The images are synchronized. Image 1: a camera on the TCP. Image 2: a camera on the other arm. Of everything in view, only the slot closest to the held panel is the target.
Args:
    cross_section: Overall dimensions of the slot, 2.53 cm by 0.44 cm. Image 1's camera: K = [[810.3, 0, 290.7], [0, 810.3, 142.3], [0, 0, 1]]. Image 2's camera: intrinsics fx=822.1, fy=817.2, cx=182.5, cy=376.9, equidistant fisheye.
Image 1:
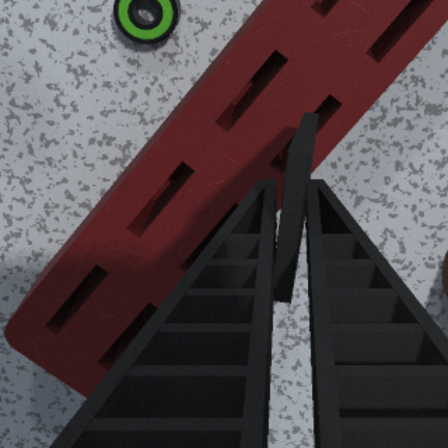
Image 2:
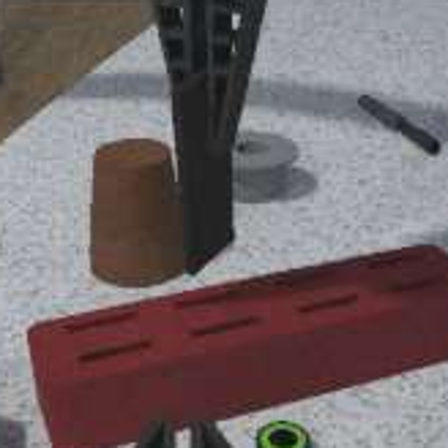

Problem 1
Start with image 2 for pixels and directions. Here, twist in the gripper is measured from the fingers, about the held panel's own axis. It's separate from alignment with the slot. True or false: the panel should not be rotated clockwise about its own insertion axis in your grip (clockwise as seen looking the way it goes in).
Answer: True
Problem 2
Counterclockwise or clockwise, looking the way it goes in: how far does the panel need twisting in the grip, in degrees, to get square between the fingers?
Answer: counterclockwise, 7 degrees
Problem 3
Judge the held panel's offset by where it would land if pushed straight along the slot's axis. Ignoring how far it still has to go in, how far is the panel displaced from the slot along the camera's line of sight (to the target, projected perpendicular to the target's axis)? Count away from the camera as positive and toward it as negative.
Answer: +1.6 mm
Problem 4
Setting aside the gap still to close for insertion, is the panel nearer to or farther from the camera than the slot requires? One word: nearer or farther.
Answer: farther
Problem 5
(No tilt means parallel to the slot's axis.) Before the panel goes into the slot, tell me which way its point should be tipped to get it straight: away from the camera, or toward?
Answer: Toward
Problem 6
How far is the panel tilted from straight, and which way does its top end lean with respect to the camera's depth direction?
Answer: 10 degrees, top end toward the camera
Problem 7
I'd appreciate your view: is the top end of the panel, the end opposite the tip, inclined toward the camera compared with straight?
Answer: Yes
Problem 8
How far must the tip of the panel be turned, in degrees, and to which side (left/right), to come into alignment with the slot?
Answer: 2 degrees, left
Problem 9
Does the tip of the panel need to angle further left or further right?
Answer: Further left
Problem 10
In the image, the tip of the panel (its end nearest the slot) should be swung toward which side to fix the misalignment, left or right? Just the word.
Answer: left
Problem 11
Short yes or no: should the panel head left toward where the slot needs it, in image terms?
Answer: Yes
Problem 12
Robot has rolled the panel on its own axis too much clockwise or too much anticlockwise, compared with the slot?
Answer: anticlockwise
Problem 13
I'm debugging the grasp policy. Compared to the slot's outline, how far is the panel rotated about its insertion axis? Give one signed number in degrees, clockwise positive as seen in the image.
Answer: -33°
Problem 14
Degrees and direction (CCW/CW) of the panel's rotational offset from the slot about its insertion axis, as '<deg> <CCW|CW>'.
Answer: 33 CCW
